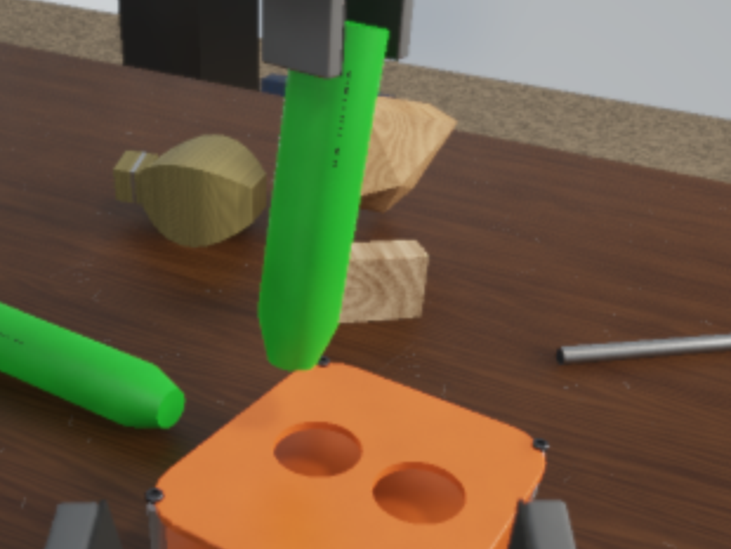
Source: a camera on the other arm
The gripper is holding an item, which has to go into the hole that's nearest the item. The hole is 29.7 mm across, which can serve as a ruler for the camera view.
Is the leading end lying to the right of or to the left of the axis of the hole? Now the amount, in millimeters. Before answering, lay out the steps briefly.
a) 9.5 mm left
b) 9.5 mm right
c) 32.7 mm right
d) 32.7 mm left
Leading end at (291, 361), hole at (317, 448)
Gap along the axis ≈ 28.9 mm
Pushed straight in, it lands at (289, 433)
Its miss has a component of 28.4 px left
Scale that way ≈ 3.0 px/mm
Offset = 28.4 / 3.0 = 9.5 mm
Answer: a
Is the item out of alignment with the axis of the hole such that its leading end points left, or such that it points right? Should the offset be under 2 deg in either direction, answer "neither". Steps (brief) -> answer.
Leading end at (291, 361)
50 mm back along its center line: (314, 206)
If it were straight, that would be at (295, 212)
The difference has a component of 18.7 px right
At about 3.48 px/mm, that's 18.7 / 3.48 = 5.4 mm
Its rear end leans asin(5.4 / 50) = 6° that way, so its leading end points left
Answer: Left
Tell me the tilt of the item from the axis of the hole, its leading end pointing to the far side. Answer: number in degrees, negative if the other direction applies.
-9
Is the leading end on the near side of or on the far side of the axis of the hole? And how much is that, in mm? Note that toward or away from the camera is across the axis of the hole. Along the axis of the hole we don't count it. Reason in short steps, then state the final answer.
Leading end at (291, 361), hole at (317, 448)
Gap along the axis ≈ 28.9 mm
Pushed straight in, it lands at (289, 433)
Its miss has a component of 14.0 px to the far side
Scale that way ≈ 1.84 px/mm
Offset = 14.0 / 1.84 = 7.6 mm
Answer: Far side, 7.6 mm
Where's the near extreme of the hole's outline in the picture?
(317, 477)
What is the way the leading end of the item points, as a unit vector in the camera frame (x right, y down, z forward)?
[-0.17, 0.89, 0.42]
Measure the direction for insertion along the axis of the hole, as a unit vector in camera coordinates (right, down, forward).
[-0.07, 0.83, 0.56]
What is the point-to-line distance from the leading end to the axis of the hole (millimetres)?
12.2 mm
